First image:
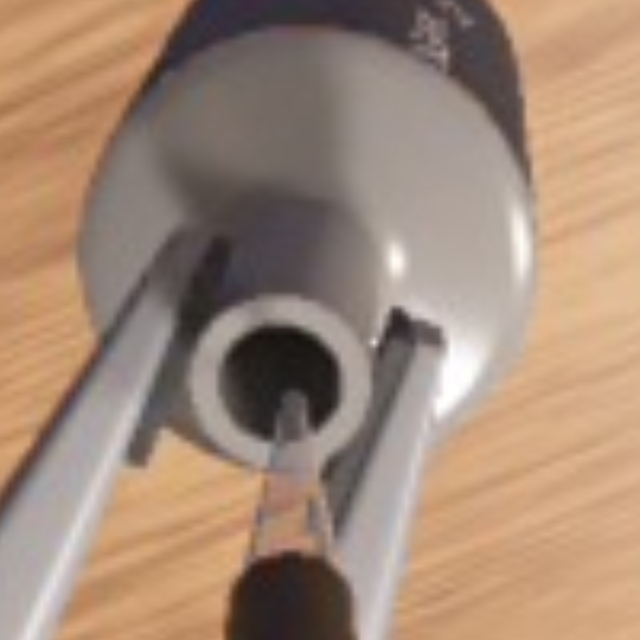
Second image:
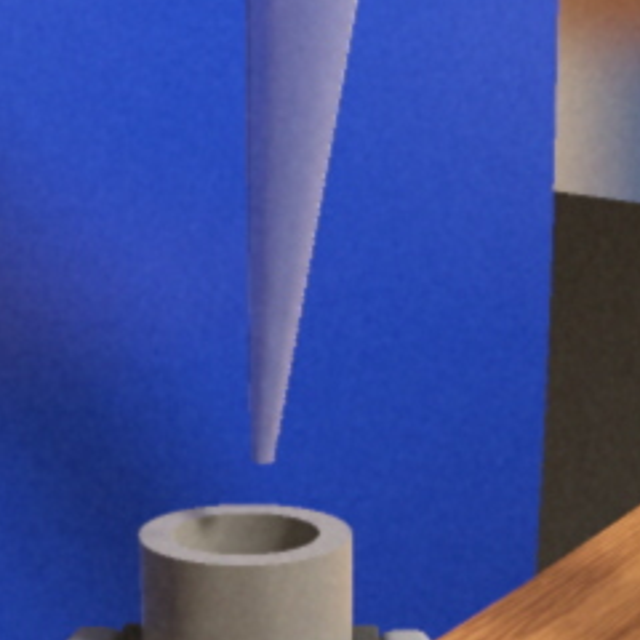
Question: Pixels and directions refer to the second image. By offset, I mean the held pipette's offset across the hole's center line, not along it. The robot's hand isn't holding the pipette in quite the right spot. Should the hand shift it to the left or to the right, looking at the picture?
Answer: It should shift it to the left.

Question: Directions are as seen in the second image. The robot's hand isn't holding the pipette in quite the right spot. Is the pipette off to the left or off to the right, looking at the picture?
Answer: It's off to the right.

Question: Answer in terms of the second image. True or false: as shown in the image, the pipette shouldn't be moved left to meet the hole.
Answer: False

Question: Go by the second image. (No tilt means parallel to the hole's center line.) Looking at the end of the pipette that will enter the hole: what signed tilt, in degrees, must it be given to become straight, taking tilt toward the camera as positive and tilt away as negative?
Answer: 5°

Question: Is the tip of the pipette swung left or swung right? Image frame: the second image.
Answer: It's swung left.

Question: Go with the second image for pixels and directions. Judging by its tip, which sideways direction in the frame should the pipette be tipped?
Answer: Right

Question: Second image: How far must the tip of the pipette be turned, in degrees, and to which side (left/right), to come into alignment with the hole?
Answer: 5 degrees, right
